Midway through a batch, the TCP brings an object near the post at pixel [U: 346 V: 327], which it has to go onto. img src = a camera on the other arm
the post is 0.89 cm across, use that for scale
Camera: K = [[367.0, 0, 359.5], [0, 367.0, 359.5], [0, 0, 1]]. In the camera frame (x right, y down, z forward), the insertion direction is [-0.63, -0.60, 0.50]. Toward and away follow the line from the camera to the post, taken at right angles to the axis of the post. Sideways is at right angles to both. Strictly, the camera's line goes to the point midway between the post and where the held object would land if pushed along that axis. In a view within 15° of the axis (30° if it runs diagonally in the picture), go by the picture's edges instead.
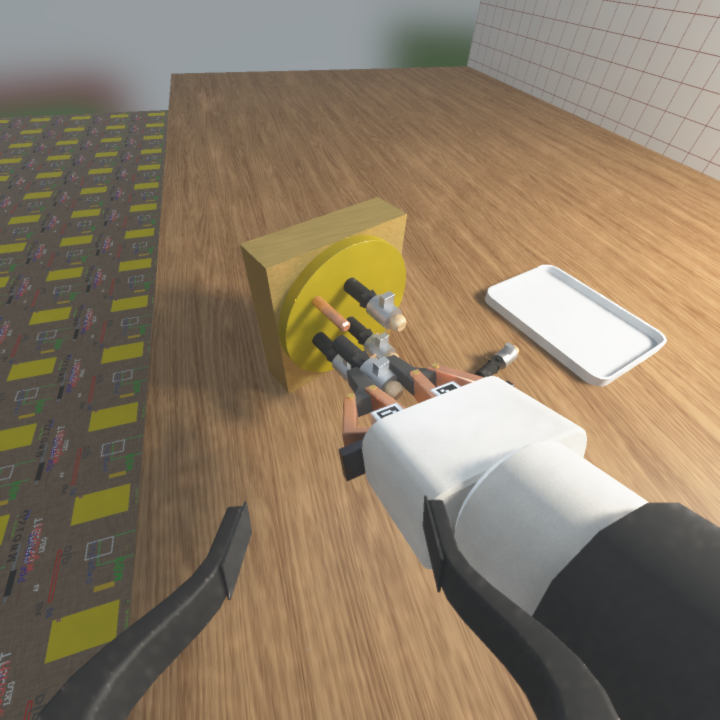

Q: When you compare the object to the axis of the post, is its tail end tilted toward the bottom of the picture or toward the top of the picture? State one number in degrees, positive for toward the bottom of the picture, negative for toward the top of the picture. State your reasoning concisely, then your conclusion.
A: Leading end at (338, 342)
50 mm back along its center line: (383, 382)
If it were straight, that would be at (381, 383)
The difference has a component of 2.3 px toward the top of the picture
At about 1.44 px/mm, that's 2.3 / 1.44 = 1.6 mm
Its tail end leans asin(1.6 / 50) = 2° that way, so its leading end points toward the bottom of the picture
Answer: -2
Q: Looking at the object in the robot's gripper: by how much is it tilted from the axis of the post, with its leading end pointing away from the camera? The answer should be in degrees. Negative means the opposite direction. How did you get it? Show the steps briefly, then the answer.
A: Leading end at (338, 342)
50 mm back along its center line: (383, 382)
If it were straight, that would be at (381, 383)
The difference has a component of 0.7 px further from the camera
At about 0.6 px/mm, that's 0.7 / 0.6 = 1.2 mm
Its tail end leans asin(1.2 / 50) = 1° that way, so its leading end points nearer to the camera
Answer: -1
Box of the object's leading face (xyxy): [331, 334, 345, 349]
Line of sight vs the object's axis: 57°
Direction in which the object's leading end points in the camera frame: [-0.66, -0.58, 0.48]
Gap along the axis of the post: 0.4 mm
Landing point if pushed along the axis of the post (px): (338, 342)
